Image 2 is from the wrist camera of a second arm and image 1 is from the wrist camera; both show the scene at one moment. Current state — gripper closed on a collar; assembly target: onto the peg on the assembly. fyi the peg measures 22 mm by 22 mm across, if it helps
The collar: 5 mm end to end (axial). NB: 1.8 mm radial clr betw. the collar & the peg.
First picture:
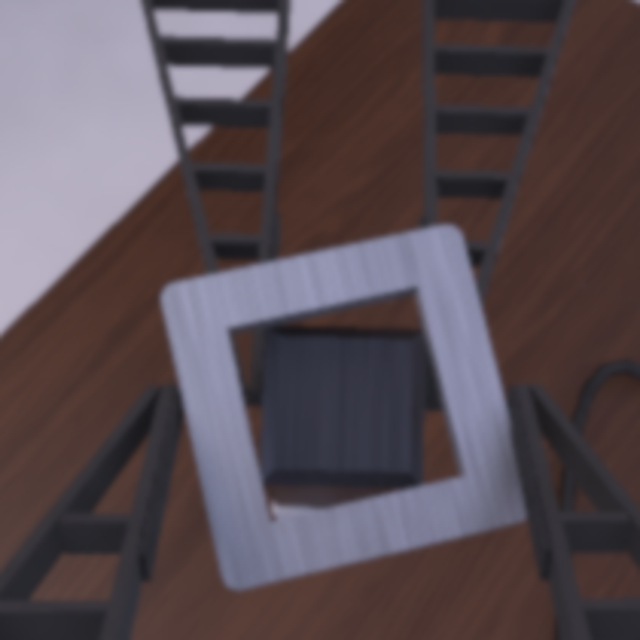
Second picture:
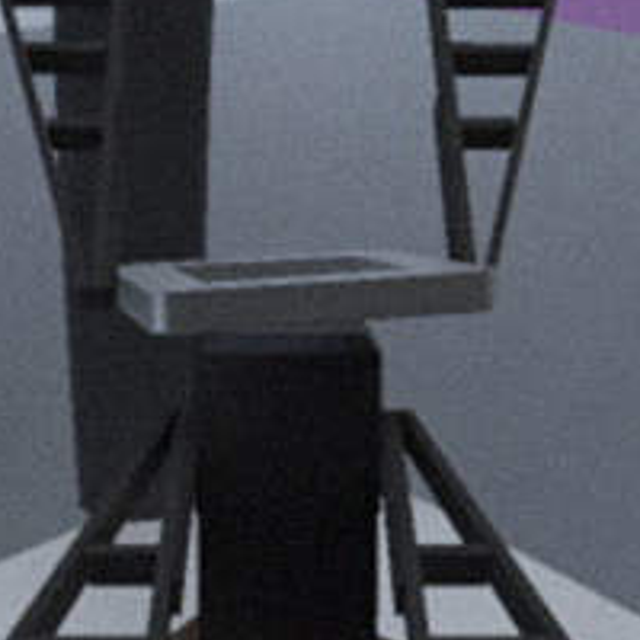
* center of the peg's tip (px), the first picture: (343, 403)
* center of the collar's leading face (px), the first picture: (344, 407)
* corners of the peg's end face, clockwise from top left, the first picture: (278, 335), (411, 339), (409, 472), (273, 468)
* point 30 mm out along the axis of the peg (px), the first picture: (343, 360)
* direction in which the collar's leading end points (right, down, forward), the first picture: [-0.06, 0.16, 0.99]
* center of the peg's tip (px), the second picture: (287, 323)
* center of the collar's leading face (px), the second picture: (287, 305)
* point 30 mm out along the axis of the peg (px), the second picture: (287, 74)
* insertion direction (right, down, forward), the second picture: [0.00, 0.98, 0.20]
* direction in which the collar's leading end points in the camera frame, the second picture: [0.04, 0.98, 0.20]
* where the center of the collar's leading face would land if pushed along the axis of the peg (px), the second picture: (287, 322)
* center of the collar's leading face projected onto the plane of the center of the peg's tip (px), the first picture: (344, 409)
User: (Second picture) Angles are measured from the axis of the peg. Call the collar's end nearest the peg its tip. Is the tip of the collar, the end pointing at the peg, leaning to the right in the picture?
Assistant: Yes
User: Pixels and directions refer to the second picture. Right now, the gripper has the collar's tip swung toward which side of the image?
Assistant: Right
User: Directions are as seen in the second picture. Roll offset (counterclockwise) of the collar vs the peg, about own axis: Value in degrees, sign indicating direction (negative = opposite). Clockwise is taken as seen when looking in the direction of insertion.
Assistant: +15
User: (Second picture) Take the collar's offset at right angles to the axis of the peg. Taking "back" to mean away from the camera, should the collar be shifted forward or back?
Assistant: forward
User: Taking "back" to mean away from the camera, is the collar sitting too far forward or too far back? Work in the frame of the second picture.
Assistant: too far back
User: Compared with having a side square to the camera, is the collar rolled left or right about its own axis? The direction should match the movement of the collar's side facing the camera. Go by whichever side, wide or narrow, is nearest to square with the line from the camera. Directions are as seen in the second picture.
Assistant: right
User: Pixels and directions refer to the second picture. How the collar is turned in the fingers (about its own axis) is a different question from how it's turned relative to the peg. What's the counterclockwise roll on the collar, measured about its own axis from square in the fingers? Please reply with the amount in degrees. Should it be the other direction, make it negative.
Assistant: +13
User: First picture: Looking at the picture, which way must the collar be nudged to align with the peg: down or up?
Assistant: Up
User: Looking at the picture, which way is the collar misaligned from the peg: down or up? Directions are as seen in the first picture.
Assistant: Down
